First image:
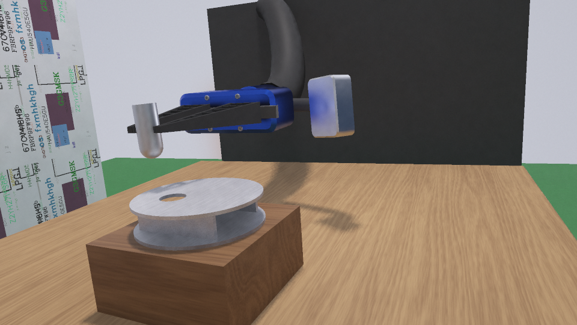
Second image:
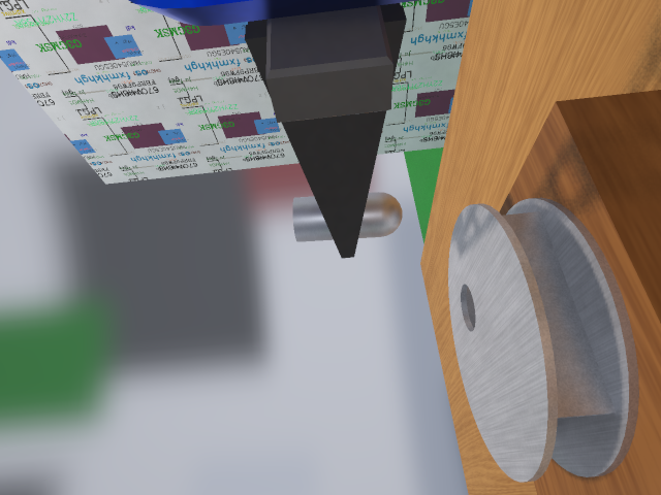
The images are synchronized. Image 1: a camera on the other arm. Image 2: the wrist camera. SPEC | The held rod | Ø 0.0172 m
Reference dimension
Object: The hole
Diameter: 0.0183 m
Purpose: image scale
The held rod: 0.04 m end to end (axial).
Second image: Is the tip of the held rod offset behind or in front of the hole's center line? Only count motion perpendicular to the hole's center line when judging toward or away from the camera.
in front
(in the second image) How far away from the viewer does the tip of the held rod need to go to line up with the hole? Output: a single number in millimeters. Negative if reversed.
4.9
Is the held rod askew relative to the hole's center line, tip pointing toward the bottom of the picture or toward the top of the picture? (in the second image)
down
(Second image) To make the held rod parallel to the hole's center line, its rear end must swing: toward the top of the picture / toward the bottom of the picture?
down
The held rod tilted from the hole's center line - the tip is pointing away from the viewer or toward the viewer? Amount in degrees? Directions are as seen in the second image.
toward, 1°
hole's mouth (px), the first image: (172, 197)
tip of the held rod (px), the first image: (153, 158)
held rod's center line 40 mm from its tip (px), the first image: (144, 104)
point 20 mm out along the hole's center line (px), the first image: (169, 168)
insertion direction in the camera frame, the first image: [0.07, 0.98, 0.20]
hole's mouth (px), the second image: (467, 307)
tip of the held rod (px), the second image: (401, 213)
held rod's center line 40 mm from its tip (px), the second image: (297, 219)
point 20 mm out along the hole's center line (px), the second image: (415, 312)
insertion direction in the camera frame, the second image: [0.99, -0.10, -0.04]
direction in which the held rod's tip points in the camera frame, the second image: [1.00, -0.06, -0.06]
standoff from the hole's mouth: 21.8 mm
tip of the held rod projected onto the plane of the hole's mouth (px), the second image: (459, 207)
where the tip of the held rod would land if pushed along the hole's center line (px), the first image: (157, 186)
